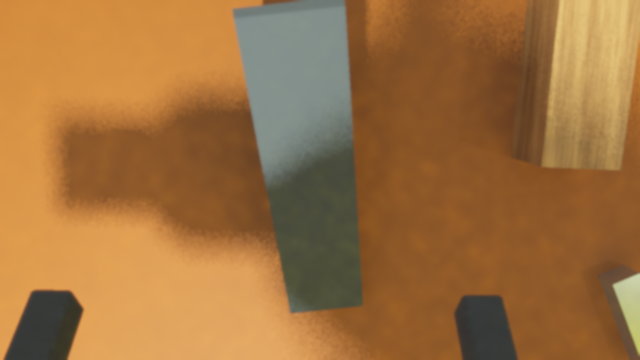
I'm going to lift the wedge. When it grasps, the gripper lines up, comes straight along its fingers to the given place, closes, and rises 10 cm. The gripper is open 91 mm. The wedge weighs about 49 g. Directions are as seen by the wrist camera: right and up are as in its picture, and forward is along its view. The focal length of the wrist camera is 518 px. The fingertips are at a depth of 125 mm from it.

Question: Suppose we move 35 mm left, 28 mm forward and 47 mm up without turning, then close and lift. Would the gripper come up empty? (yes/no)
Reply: yes
